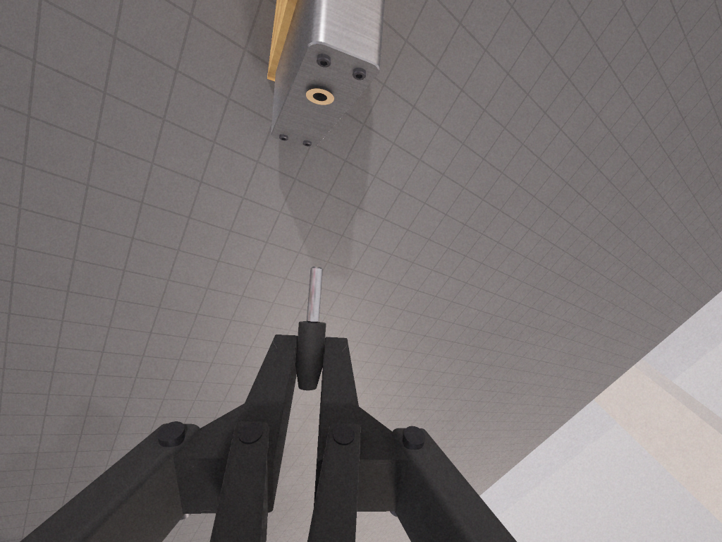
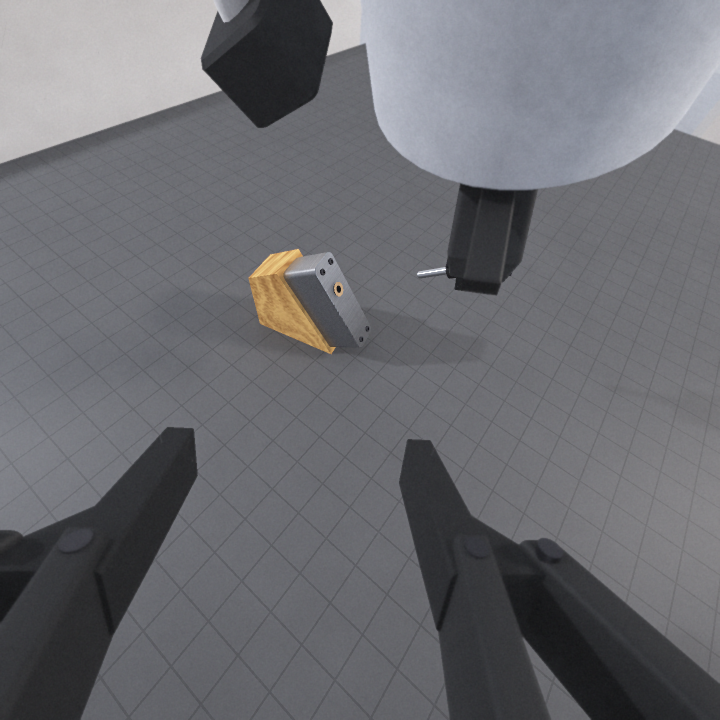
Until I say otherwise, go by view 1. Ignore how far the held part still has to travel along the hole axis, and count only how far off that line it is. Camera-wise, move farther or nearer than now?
Farther
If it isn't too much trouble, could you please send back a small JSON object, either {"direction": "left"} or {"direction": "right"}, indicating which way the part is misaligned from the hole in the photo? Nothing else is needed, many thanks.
{"direction": "right"}
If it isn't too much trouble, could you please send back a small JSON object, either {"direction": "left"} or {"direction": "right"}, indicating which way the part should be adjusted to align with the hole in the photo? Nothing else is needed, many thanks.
{"direction": "left"}
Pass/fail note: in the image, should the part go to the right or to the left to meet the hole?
To the left
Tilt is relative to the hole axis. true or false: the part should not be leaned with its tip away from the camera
true
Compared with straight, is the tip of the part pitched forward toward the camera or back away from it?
The tip is pitched back away from the camera.
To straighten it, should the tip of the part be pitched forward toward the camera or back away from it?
The tip should be pitched forward toward the camera.
